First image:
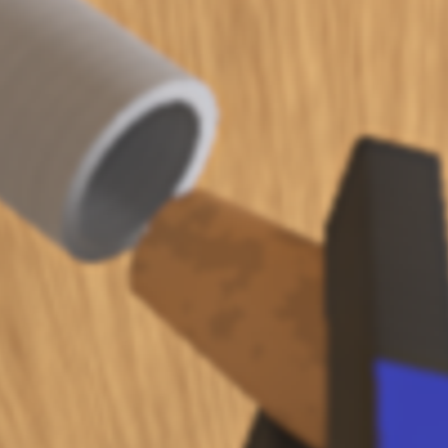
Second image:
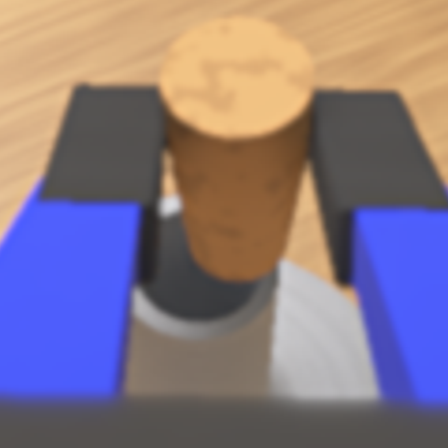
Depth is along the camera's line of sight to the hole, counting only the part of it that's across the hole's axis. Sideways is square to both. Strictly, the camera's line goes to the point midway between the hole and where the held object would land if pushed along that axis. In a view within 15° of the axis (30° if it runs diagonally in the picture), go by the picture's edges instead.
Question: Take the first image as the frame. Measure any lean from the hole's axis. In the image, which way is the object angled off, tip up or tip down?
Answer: Tip down
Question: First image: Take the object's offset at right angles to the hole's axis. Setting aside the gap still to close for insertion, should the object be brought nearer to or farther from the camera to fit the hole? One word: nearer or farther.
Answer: nearer
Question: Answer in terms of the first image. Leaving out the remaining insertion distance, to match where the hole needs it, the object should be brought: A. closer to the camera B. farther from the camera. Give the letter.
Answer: A
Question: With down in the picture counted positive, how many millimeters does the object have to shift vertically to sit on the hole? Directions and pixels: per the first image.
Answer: -3.2 mm
